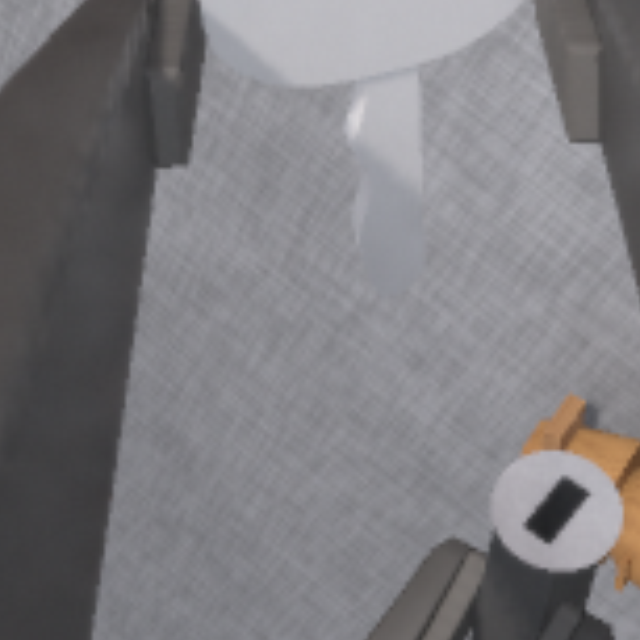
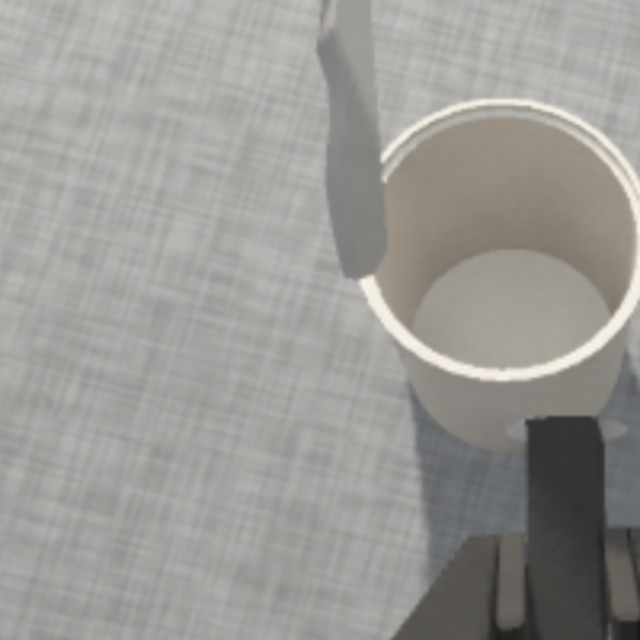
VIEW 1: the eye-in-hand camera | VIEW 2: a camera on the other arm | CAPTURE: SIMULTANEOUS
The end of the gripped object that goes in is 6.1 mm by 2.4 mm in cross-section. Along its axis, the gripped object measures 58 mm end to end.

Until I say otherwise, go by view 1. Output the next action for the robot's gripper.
Swing the gripped object's rear end 5° right and 3° away from the camera, pivoting on its tip. Turn it 37° counterclockwise, as seen from its rear end. Move the gripped object 0.0181 m right and 0.0096 m towards the camera. Then push it straight in.
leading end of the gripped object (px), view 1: x=388, y=284
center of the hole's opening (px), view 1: x=556, y=509
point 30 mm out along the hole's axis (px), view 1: x=601, y=328
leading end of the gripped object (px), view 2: x=359, y=276
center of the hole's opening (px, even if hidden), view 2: x=566, y=430
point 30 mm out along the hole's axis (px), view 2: x=560, y=139
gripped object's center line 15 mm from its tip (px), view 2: x=349, y=129
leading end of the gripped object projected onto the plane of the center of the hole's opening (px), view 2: x=359, y=437
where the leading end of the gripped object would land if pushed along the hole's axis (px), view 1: x=378, y=384

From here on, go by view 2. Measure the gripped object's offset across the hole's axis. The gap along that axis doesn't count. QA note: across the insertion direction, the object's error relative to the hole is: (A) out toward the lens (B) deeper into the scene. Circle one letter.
B

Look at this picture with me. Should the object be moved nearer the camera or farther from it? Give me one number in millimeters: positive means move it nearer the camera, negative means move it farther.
+3.2 mm

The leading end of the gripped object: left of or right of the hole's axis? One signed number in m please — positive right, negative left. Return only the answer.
-0.0203
